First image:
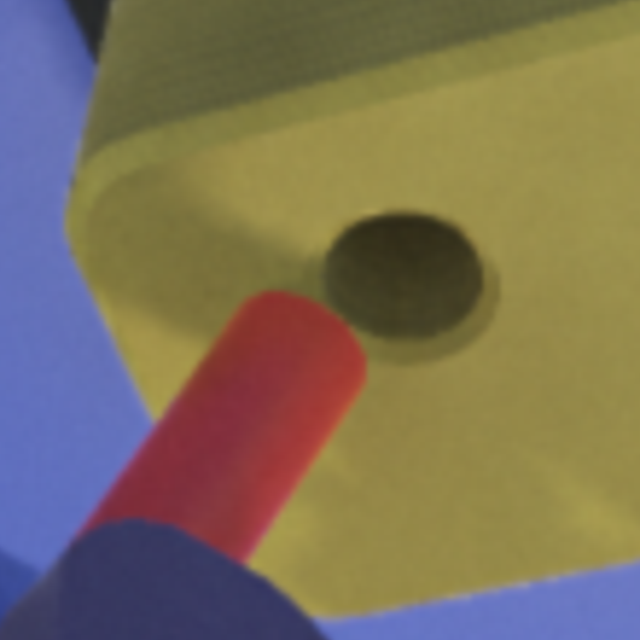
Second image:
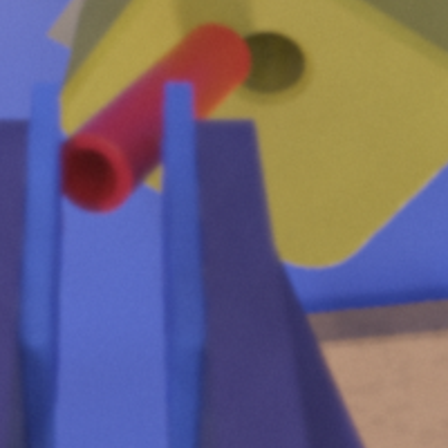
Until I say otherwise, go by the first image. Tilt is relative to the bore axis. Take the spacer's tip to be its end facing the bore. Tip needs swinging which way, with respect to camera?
Away from the camera.
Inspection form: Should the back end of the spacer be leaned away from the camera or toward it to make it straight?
The back end should be leaned 7.0° toward the camera.
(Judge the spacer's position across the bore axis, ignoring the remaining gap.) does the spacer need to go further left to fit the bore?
no
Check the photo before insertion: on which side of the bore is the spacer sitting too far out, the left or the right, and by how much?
The left, 4 mm
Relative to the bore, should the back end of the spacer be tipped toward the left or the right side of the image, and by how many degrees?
Toward the right side, 20.7 degrees
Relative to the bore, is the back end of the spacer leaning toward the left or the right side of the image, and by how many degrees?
Toward the left side, 20.7 degrees
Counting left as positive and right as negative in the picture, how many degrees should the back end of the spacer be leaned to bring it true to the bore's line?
-20.7°
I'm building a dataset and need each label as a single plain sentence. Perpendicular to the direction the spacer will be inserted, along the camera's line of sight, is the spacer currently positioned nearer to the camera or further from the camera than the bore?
It is positioned further from the camera.
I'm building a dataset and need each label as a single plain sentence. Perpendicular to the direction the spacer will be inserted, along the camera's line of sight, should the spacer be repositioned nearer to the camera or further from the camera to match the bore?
It should be repositioned nearer to the camera.
